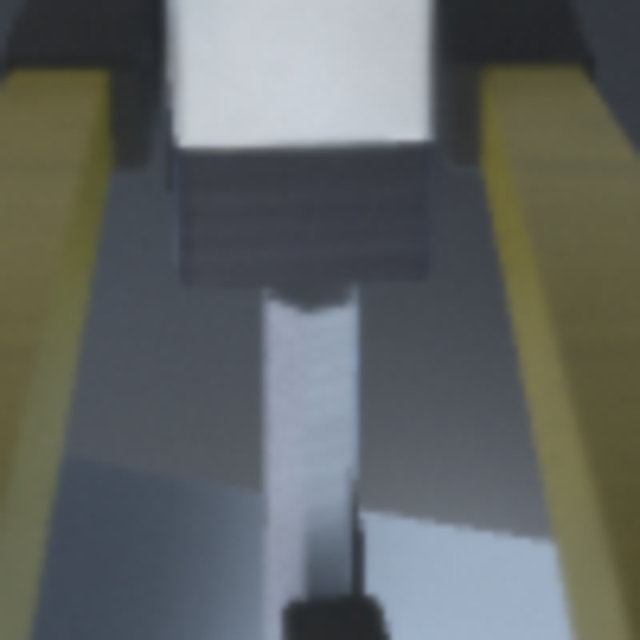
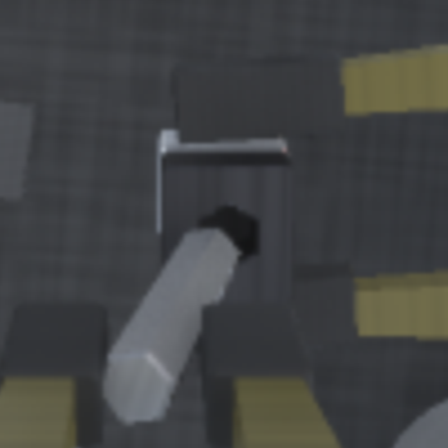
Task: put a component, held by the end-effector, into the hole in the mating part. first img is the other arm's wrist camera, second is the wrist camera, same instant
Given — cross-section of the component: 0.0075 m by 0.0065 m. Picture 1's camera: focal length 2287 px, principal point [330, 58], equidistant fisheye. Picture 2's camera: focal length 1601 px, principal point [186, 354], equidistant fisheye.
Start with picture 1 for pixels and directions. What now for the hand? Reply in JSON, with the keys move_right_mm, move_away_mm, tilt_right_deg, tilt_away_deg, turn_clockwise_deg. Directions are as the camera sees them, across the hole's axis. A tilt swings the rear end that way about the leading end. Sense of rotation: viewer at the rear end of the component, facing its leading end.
{"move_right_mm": -1.0, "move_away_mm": -2.5, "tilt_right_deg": 1, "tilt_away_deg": -10, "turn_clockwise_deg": -19}

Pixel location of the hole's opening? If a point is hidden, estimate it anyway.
[297, 245]

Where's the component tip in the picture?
[312, 281]

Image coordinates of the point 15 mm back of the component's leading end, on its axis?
[309, 449]

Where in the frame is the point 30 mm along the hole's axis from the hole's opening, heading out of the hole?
[302, 613]

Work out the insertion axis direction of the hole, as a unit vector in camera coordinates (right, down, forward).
[-0.01, -0.96, -0.29]

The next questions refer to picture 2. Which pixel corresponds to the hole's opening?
[228, 237]

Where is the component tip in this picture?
[208, 255]

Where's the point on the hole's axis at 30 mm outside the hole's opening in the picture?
[241, 311]

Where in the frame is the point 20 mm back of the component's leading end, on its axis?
[182, 303]

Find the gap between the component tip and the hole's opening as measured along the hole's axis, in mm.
4

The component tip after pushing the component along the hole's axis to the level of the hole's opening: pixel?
[207, 247]

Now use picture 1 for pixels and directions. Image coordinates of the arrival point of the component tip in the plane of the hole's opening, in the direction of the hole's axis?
[311, 232]

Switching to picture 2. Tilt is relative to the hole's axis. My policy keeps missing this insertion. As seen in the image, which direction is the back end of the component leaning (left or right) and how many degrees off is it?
Left, 10 degrees

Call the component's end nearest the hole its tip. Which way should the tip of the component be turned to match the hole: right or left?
Left
